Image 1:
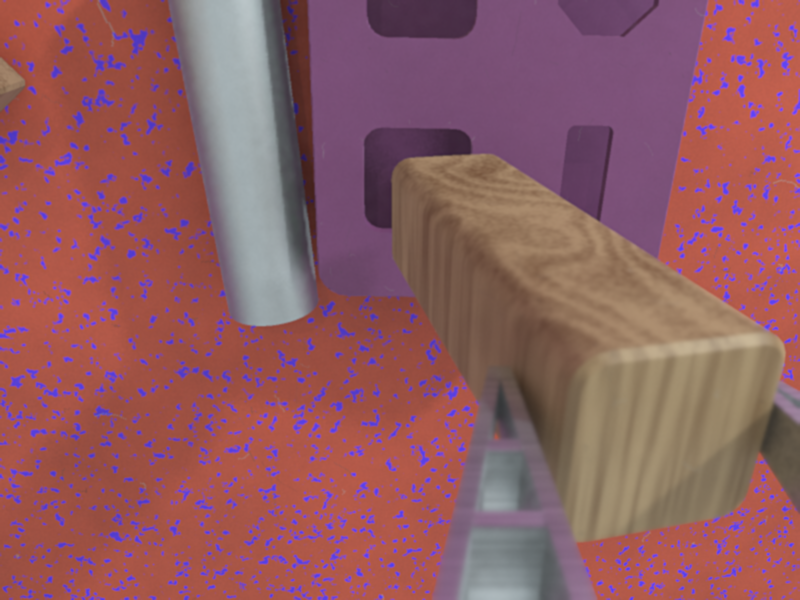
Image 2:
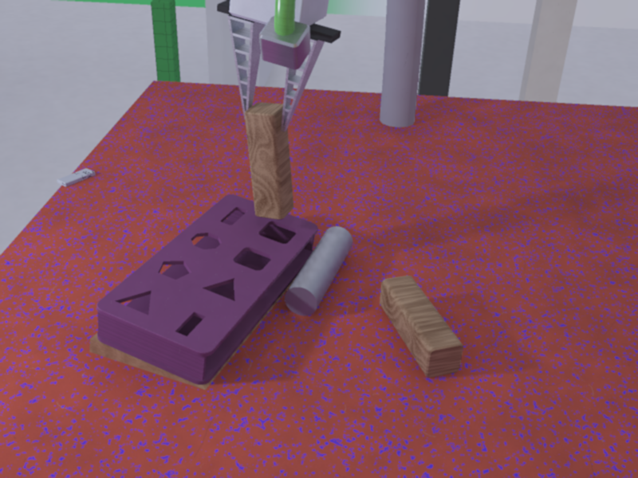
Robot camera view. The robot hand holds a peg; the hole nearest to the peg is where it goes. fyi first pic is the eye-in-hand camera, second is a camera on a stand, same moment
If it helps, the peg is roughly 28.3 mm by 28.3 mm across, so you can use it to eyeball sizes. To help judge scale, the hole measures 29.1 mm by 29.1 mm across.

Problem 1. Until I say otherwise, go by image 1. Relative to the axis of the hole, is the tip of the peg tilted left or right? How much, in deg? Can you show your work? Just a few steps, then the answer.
Tip at x=446, y=211
50 mm back along its center line: x=524, y=293
If it were straight, that would be at x=464, y=296
The difference has a component of 60.7 px right
At about 5.54 px/mm, that's 60.7 / 5.54 = 11.0 mm
Its tail end leans asin(11.0 / 50) = 13° that way, so its tip points left
=> 13° left
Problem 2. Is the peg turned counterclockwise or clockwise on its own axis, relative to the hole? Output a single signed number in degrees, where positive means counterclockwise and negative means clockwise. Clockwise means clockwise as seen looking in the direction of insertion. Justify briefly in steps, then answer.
Across its tip, its midline runs from x=395, y=215 to x=496, y=208
Matched to the hole, that would run from x=395, y=214 to x=496, y=208
So it's rolled about 1° counterclockwise
=> +1
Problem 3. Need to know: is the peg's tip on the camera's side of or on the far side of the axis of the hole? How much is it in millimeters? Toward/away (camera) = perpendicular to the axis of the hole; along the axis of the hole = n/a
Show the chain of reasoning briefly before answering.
Image 1: tip at x=446, y=211, hole at x=416, y=182
Image 2: tip at x=274, y=211, hole at x=278, y=232
Let g be the gap along the axis, d the offset away from image 1's camera, and s the offset to the right in image 1
s ≈ 6.5 mm
In image 1 it looks 7.8 mm out along the axis: 0.26 g + 0.96 d - 0.06 s = 7.8
In image 2 it looks 17.7 mm out along the axis: 0.84 g + 0.53 d + 0.1 s = 17.7
Solving: g = 18.0 mm, d = 3.7 mm
=> 3.7 mm to the far side
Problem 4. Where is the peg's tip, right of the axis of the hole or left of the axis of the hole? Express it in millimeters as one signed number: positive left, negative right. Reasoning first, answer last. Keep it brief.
Tip at x=446, y=211, hole at x=416, y=182
Gap along the axis ≈ 18.0 mm
Pushed straight in, it lands at x=442, y=191
Its miss has a component of 23.9 px right
Scale that way ≈ 3.68 px/mm
Offset = 23.9 / 3.68 = 6.5 mm
=> -6.5
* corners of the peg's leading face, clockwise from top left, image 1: x=395, y=162, x=499, y=156, x=493, y=256, x=395, y=264
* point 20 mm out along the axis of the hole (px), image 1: x=418, y=204
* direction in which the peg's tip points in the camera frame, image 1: [-0.22, -0.42, 0.88]
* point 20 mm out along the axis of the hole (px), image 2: x=281, y=213
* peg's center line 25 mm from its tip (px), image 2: x=272, y=186
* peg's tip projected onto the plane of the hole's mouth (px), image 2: x=272, y=228
